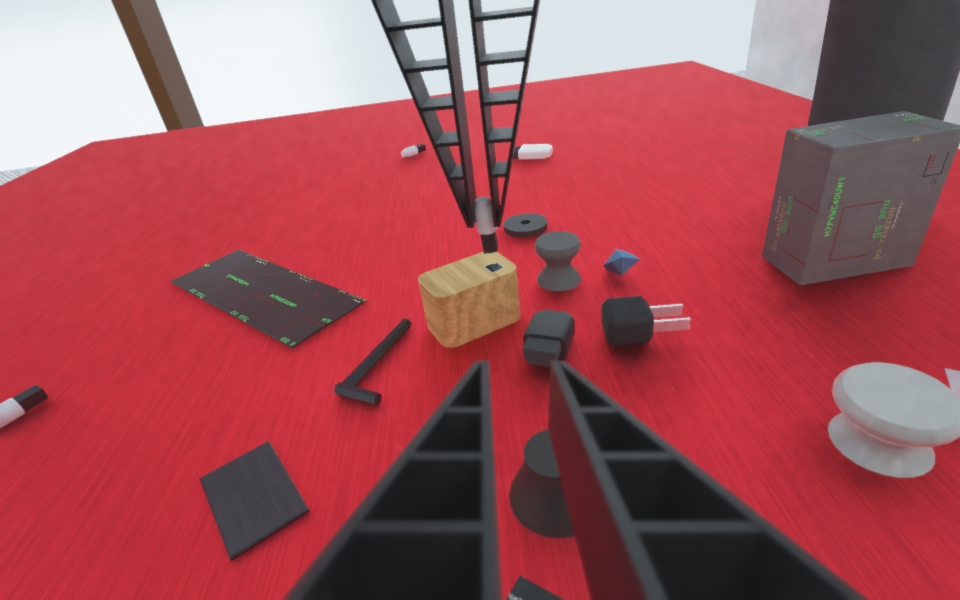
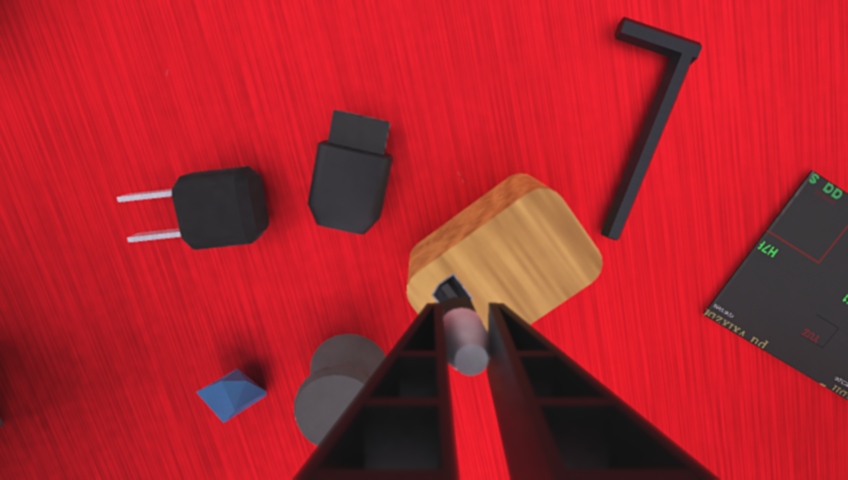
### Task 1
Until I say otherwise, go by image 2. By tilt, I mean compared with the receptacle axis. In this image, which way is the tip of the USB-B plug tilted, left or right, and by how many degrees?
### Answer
Left, 3 degrees

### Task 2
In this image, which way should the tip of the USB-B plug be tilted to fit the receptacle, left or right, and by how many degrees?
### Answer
Right, 3 degrees

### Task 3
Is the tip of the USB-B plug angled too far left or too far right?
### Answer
Too far left

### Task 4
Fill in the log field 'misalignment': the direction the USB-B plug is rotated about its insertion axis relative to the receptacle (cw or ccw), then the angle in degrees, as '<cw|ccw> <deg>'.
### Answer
cw 37

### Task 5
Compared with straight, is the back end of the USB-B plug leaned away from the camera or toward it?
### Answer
Toward the camera

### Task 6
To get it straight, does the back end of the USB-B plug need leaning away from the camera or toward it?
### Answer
Away from the camera

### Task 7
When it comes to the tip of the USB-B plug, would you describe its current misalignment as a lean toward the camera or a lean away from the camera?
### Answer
Away

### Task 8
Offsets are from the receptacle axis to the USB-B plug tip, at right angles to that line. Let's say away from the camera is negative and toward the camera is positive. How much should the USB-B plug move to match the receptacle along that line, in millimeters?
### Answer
+1 mm

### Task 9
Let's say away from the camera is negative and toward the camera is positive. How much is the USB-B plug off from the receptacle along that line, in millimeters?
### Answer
-1 mm
